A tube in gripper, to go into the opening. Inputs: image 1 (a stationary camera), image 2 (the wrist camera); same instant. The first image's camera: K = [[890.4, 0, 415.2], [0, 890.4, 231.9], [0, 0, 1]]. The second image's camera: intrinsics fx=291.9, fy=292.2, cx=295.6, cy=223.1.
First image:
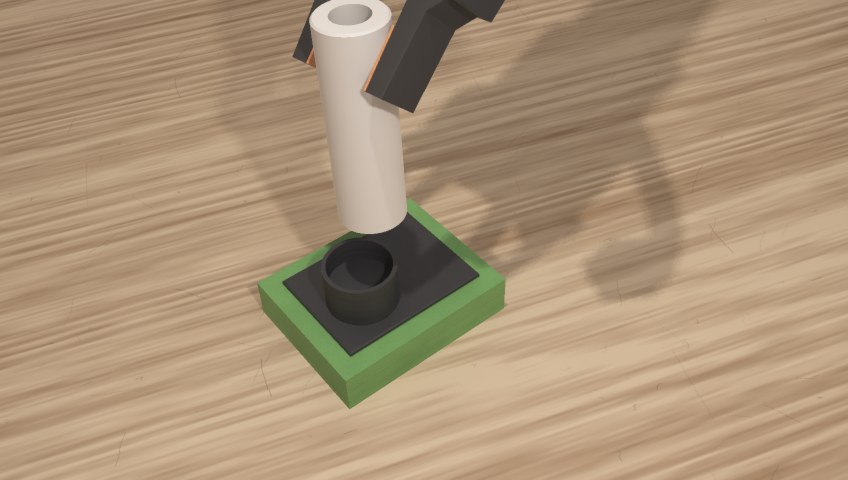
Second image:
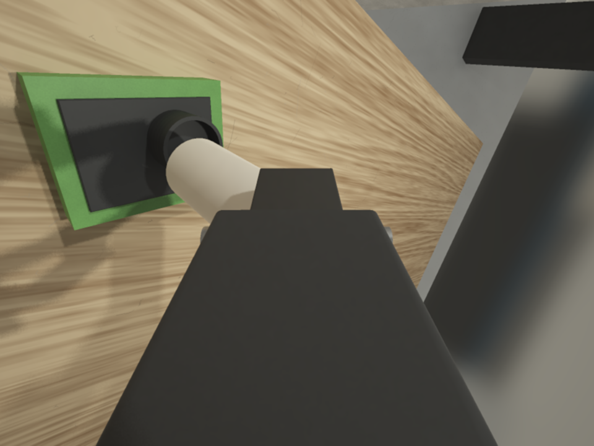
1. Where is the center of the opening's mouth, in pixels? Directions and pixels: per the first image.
(359, 264)

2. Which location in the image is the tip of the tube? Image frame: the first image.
(372, 210)

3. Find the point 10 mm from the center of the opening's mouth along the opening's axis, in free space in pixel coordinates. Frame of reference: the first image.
(357, 249)

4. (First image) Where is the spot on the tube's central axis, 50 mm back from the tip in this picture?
(362, 121)

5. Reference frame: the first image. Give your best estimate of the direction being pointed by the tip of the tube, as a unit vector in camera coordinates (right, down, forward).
[0.06, 0.75, 0.66]

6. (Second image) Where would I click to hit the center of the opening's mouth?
(195, 149)

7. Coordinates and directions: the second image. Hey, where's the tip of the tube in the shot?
(198, 170)

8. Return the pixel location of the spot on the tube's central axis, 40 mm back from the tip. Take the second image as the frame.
(243, 202)

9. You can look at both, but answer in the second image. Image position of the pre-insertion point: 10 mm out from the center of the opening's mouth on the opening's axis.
(203, 153)

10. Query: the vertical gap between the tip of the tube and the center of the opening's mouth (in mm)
25.7 mm

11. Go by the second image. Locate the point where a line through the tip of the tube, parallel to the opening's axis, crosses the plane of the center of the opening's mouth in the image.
(175, 157)

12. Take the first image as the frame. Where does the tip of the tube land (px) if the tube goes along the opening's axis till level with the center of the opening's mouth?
(375, 249)

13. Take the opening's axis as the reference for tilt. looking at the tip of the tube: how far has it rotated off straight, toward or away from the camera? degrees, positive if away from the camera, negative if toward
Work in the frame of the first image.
-3°

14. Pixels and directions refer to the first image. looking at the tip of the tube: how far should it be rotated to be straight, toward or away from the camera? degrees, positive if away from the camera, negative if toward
+3°

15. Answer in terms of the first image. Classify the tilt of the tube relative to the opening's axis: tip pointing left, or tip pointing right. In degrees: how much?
Right, 1°

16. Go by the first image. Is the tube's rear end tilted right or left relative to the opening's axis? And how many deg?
Left, 1°

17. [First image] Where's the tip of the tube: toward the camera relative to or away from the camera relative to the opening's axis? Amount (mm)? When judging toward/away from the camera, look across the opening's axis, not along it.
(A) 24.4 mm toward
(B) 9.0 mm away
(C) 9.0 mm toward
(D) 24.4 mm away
B

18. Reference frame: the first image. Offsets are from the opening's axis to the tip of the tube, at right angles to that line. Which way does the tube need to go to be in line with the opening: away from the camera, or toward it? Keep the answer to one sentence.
It needs to go toward the camera.

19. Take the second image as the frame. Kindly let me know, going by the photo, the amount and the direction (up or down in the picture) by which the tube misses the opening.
Down, 9.3 mm

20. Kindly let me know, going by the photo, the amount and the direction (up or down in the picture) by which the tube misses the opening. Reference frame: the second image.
Down, 9.3 mm
